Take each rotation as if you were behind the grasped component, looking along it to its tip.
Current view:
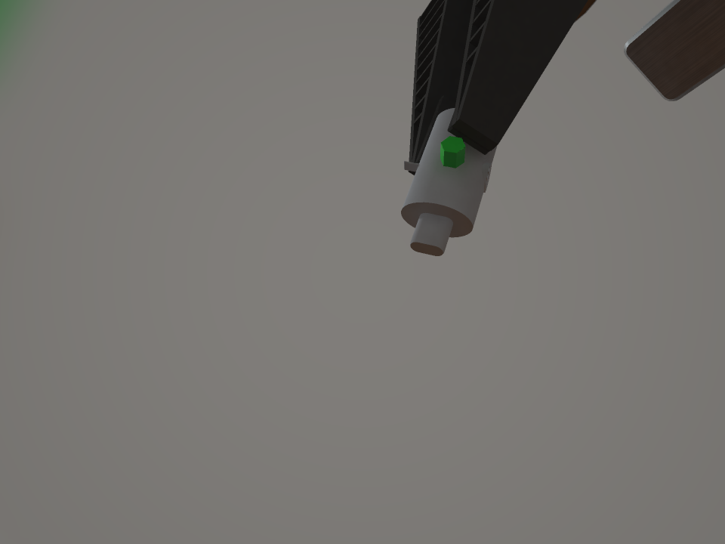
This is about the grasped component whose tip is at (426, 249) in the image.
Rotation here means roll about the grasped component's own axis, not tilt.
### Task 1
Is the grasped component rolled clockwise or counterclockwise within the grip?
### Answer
clockwise
